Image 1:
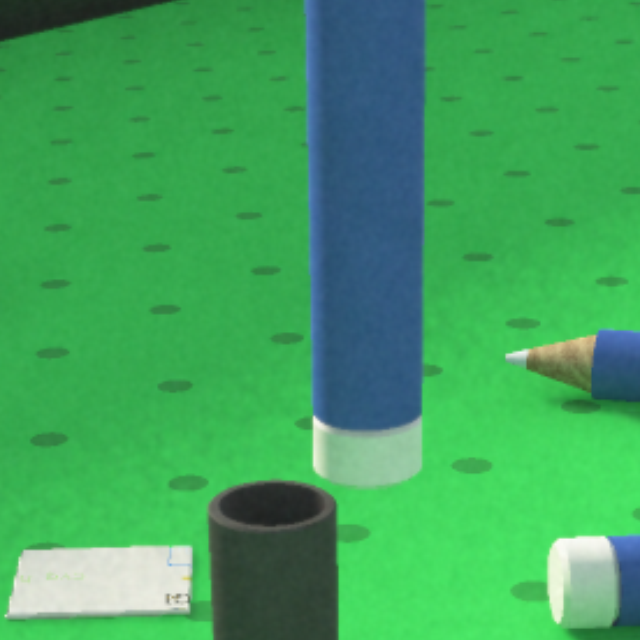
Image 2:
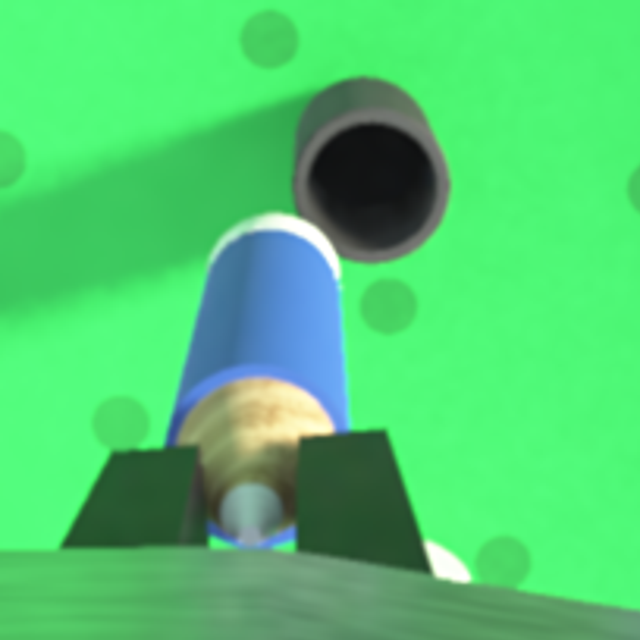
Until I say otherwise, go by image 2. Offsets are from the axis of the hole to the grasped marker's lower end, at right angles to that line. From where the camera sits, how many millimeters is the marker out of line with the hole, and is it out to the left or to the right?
11.6 mm, to the left

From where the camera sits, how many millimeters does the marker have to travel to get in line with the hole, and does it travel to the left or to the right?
11.6 mm, to the right

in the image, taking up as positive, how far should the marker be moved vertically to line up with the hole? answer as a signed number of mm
+9.3 mm

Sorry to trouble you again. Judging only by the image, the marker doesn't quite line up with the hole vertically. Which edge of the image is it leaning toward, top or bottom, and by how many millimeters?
Bottom, 9.3 mm

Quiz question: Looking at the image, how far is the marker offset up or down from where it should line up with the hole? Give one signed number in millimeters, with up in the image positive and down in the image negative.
-9.3 mm
